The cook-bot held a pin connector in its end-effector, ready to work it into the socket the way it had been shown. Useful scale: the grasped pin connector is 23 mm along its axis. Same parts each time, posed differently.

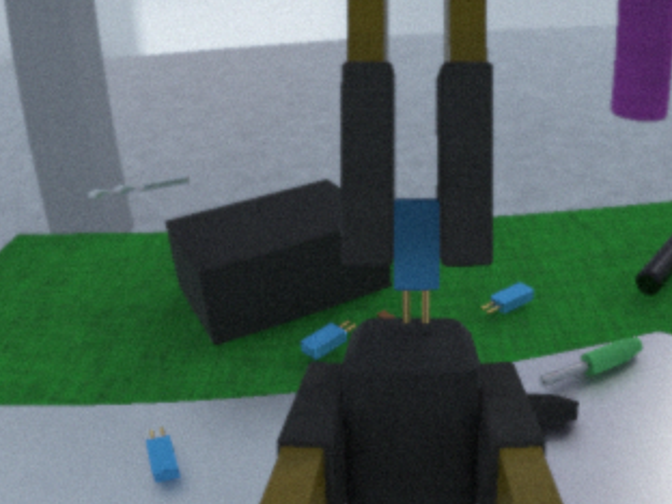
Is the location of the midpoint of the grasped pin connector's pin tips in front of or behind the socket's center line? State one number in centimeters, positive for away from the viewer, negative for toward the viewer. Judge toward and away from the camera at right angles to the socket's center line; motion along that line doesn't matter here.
0.0
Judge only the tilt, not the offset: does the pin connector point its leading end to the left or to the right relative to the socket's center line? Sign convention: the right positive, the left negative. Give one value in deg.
0
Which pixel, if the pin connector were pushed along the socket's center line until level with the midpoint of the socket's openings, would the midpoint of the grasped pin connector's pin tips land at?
(416, 333)

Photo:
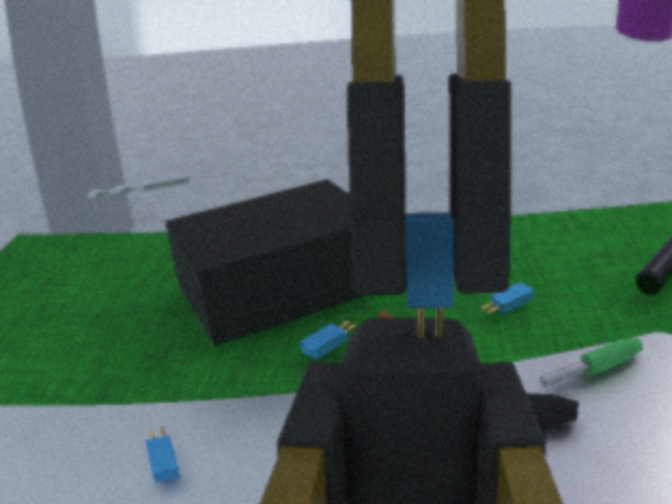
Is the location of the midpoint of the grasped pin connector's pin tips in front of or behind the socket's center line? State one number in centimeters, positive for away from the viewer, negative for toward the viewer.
-0.2
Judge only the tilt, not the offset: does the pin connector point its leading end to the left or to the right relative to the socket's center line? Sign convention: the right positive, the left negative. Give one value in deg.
+1
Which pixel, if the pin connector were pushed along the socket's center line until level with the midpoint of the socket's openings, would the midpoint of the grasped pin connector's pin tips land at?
(430, 337)

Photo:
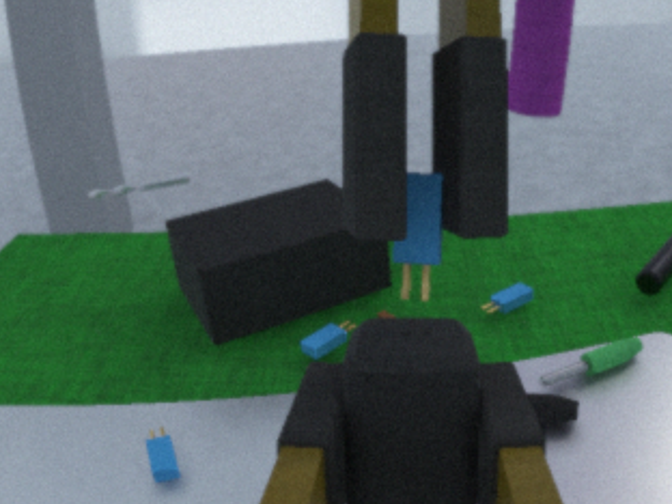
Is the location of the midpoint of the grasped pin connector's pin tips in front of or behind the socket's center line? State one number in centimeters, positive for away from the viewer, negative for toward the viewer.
-0.2
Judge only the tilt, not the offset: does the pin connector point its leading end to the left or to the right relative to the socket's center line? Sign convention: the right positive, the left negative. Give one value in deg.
-3
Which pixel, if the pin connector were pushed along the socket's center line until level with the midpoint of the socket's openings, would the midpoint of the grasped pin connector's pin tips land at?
(415, 337)

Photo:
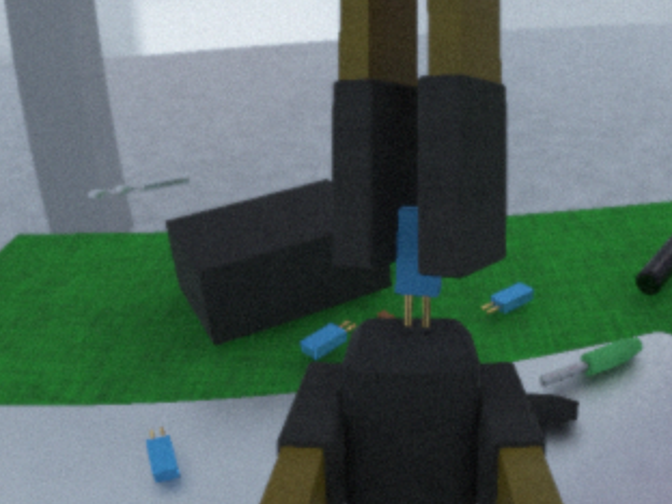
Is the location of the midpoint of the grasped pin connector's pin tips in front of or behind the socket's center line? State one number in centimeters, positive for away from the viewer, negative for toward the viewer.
+0.5
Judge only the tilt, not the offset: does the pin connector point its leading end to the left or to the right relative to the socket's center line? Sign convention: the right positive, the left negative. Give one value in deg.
-2
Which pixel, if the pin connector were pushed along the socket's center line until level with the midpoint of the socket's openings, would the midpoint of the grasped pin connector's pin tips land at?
(416, 327)

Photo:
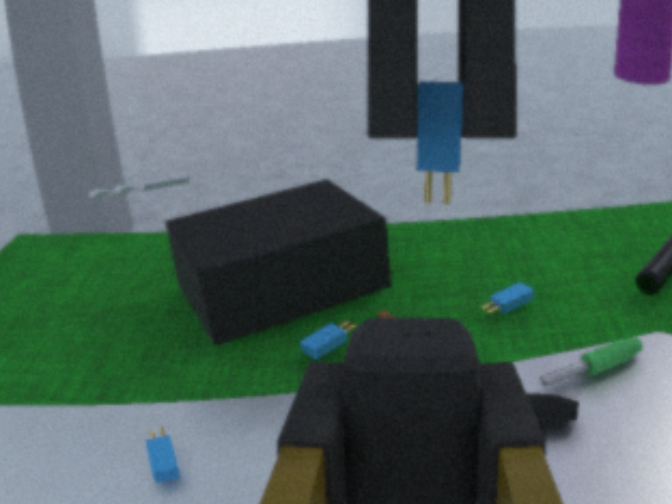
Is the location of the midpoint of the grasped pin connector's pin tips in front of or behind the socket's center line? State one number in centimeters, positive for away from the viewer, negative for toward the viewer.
+0.5
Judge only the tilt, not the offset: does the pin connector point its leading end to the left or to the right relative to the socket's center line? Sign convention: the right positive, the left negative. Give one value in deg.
-1
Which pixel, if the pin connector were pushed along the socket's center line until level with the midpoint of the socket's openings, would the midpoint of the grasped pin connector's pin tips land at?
(436, 326)

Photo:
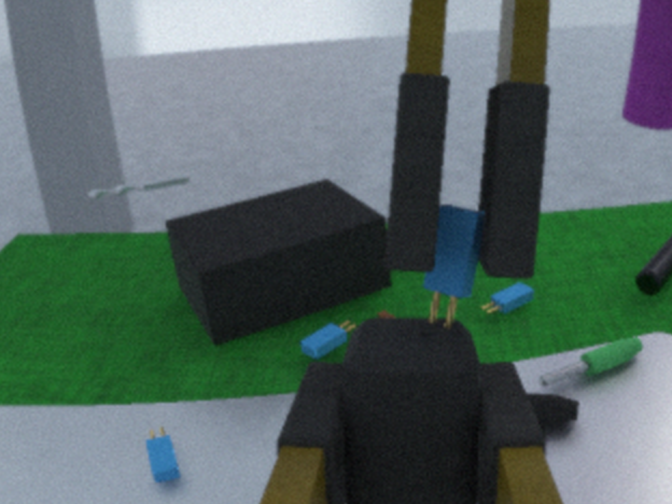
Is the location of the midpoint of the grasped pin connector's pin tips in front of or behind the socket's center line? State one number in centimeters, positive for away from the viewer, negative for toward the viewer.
+0.4
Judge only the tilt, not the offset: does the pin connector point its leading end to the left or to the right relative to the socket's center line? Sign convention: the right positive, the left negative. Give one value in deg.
-11
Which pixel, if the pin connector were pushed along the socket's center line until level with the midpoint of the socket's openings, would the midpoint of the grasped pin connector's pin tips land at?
(439, 327)

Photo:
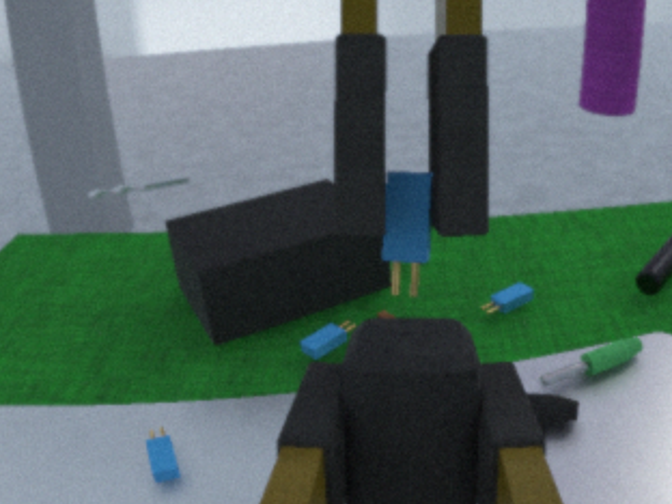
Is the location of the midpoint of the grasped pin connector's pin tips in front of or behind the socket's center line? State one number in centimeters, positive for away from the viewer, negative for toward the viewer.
+0.1
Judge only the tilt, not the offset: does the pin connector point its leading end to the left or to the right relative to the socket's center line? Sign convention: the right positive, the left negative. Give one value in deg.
-3
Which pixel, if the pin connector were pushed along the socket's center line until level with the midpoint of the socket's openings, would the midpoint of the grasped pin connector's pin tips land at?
(404, 331)

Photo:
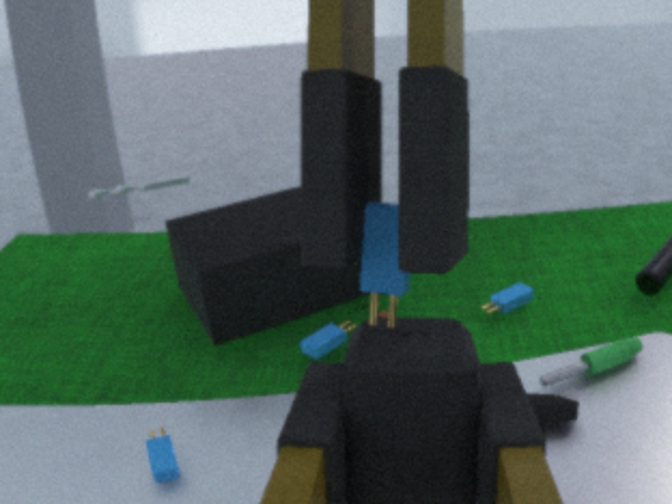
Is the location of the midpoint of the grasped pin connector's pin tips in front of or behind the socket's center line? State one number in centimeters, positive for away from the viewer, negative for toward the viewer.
+0.1
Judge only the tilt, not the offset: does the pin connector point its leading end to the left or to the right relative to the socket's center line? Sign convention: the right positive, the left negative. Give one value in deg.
-4
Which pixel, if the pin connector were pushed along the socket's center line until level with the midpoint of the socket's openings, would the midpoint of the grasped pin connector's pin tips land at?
(382, 332)
